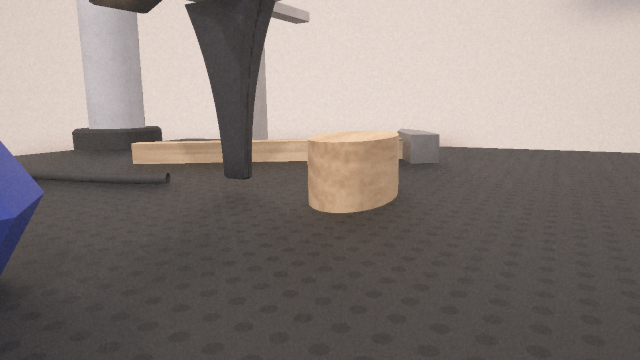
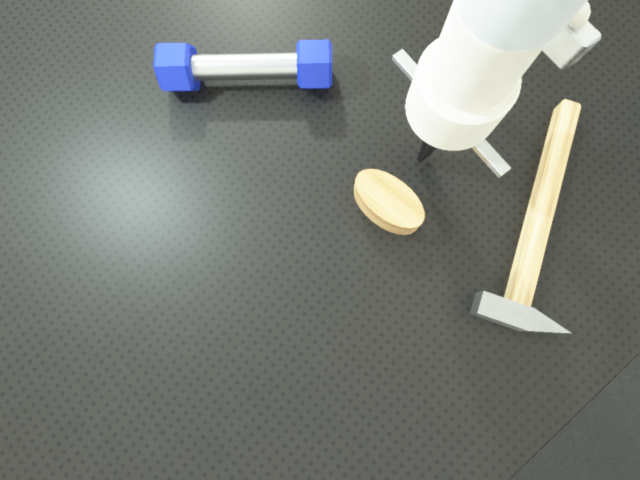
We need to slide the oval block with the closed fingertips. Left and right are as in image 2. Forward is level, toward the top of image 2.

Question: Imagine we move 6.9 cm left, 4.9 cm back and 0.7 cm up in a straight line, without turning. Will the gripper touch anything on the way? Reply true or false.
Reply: true
